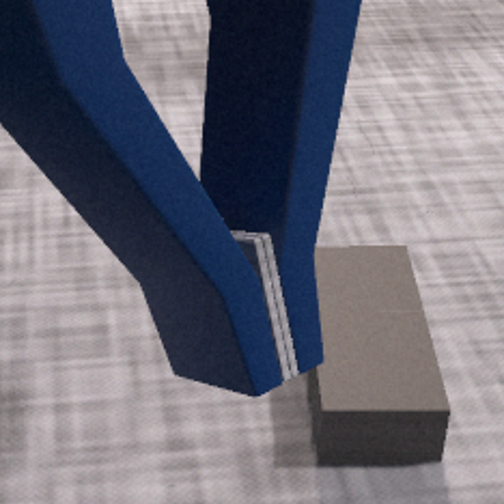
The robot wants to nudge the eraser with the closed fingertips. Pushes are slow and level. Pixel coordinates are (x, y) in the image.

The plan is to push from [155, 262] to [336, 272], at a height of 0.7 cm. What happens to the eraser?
It slides, and turns clockwise by about 25° (seen from above).
